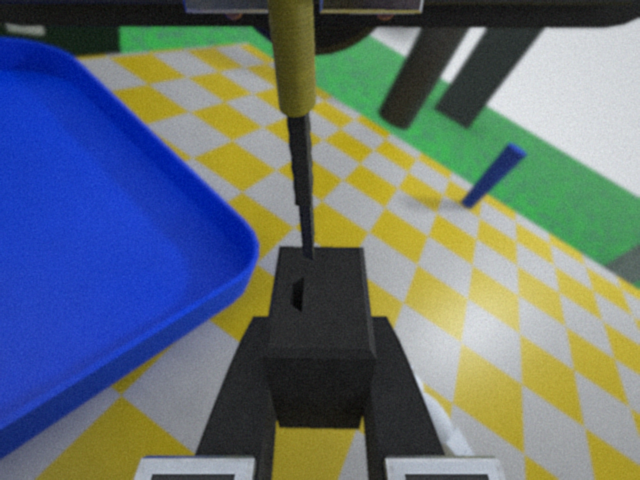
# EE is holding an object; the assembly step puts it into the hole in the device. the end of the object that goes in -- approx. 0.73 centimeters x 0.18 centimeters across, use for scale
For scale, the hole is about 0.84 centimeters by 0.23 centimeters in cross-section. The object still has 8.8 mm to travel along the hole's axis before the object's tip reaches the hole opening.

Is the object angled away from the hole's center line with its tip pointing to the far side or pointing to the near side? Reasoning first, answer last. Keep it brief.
If it were straight, the object would be seen about 46° from end-on
It's seen about 49° from end-on
Its tail end leans 49 - 46 = 3° to the far side, so its tip points to the near side
Final answer: Near side
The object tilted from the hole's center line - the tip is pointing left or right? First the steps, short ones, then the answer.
Tip at (308, 247)
30 mm back along its center line: (293, 46)
If it were straight, that would be at (302, 49)
The difference has a component of 8.3 px left
At about 9.05 px/mm, that's 8.3 / 9.05 = 0.9 mm
Its tail end leans asin(0.9 / 30) = 2° that way, so its tip points right
Final answer: Right
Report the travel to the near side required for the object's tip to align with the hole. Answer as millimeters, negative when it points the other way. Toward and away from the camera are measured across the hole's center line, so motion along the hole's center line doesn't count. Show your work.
Tip at (308, 247), hole at (297, 293)
Gap along the axis ≈ 8.8 mm
Pushed straight in, it lands at (310, 280)
Its miss has a component of 11.9 px to the far side
Scale that way ≈ 4.2 px/mm
Offset = 11.9 / 4.2 = 2.8 mm
Final answer: +2.8
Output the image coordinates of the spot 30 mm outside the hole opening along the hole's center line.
(284, 138)
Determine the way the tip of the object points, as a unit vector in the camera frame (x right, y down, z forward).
[0.03, 0.77, 0.64]
